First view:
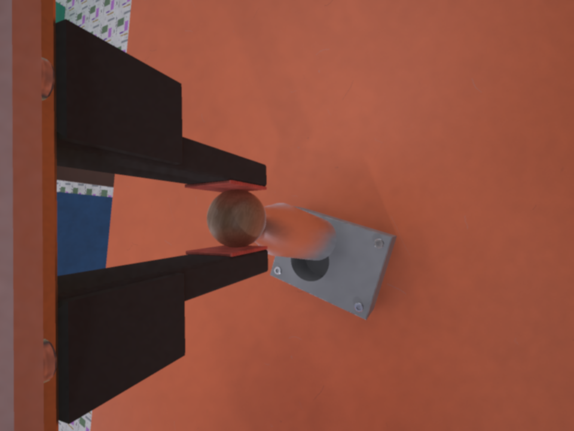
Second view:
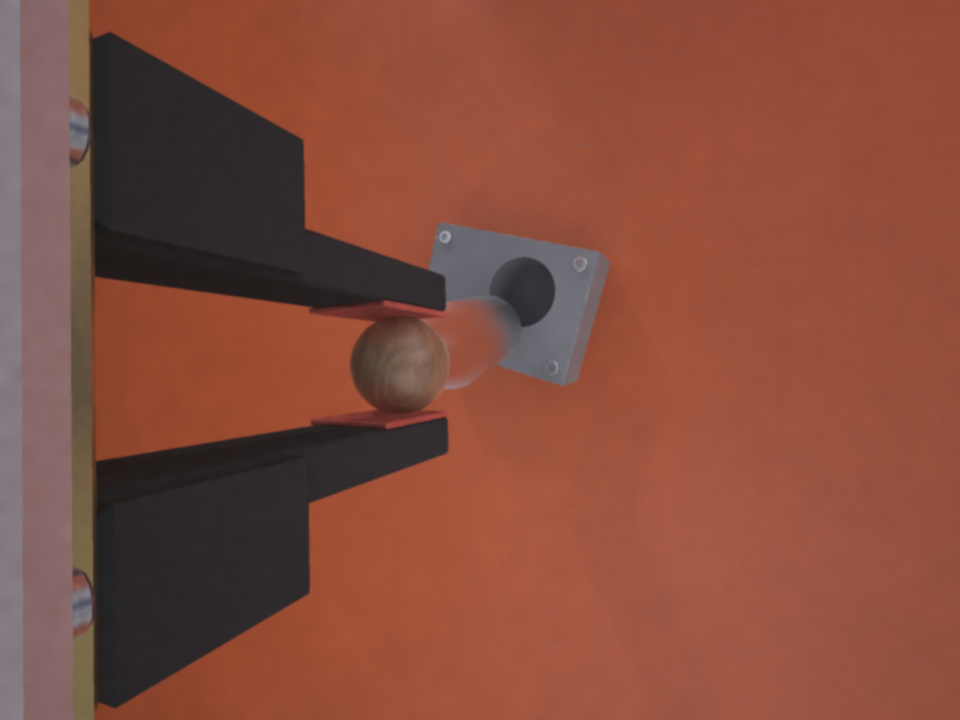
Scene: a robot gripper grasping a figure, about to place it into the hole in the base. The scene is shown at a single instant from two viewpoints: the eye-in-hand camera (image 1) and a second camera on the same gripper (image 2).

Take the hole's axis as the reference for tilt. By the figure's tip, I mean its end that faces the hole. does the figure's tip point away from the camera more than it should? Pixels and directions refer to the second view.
yes
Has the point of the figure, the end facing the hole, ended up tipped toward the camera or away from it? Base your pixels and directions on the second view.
Away from it
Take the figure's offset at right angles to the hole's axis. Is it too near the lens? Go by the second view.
No
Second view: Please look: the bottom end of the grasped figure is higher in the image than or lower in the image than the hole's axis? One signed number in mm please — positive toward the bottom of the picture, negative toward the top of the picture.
15.3
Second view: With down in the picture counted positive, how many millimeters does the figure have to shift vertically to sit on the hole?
-15.3 mm
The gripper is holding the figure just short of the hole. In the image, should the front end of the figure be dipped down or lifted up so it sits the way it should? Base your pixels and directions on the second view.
down
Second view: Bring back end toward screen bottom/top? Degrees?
Toward screen top, 7°
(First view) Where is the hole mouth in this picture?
[309, 260]
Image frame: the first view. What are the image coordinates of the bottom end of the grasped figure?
[317, 239]
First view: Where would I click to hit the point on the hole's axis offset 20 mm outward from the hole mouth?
[295, 264]
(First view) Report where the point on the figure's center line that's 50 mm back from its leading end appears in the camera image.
[262, 225]
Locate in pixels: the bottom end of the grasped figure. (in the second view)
[488, 329]
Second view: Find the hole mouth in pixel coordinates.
[521, 292]
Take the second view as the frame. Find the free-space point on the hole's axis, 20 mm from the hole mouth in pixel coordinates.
[500, 286]
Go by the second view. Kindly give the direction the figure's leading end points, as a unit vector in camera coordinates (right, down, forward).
[0.32, -0.18, 0.93]
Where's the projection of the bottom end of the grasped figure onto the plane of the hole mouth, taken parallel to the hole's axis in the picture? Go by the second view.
[499, 330]
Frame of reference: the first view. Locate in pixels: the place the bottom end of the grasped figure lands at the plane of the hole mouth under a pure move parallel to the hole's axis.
[323, 238]
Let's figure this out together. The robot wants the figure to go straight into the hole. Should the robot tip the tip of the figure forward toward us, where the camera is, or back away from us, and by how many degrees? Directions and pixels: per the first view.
Back away from us, 4 degrees.
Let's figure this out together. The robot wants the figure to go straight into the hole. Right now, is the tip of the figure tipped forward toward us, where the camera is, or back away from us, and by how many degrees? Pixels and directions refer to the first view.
Forward toward us, 4 degrees.
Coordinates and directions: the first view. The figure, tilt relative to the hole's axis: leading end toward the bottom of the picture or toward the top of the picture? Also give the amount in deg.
Down, 10 degrees
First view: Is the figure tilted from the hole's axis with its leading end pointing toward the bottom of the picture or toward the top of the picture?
Down
